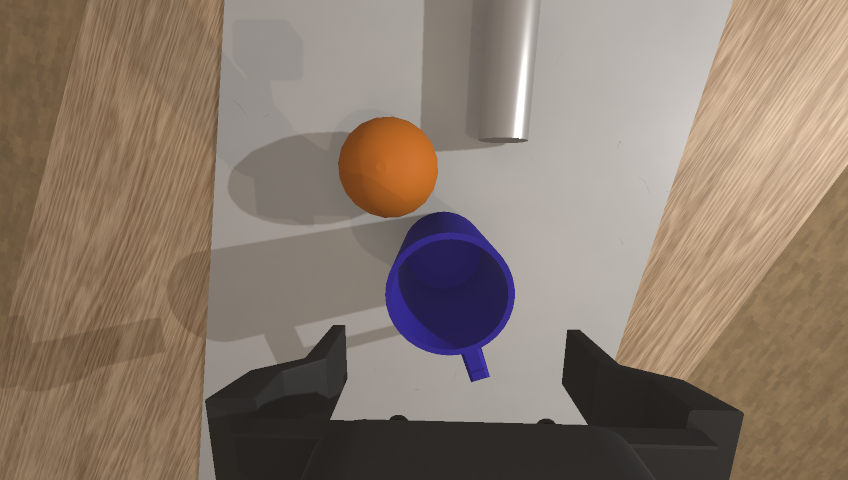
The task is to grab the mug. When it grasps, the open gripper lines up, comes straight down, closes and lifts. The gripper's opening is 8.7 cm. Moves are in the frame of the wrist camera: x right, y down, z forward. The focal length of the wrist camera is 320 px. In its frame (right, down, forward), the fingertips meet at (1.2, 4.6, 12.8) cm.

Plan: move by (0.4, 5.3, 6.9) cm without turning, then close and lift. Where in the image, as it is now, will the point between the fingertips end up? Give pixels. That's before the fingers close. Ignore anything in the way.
(449, 400)

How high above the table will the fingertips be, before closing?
8.9 cm

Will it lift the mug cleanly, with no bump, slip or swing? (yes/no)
no
